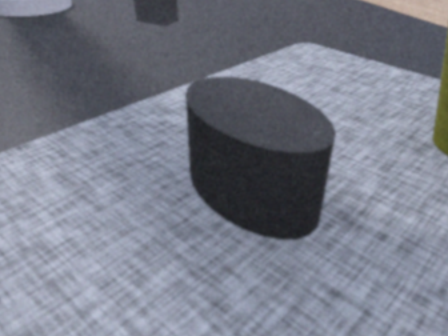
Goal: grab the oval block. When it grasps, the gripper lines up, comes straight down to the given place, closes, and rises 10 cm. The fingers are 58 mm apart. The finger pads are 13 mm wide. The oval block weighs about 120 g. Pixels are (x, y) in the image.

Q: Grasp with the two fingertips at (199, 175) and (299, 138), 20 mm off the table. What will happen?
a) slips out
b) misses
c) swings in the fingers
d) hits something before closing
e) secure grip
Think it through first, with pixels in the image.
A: Way in: clear.
The fingers overlap it by 24 mm from their tips.
Width at the pads: 48 mm
Once gripped, the pads press on it head-on.
Weight: about 120 g
Center of mass: (253, 151), 1 mm horizontally from the middle of where it's gripped
The pads can hold that.
Answer: e
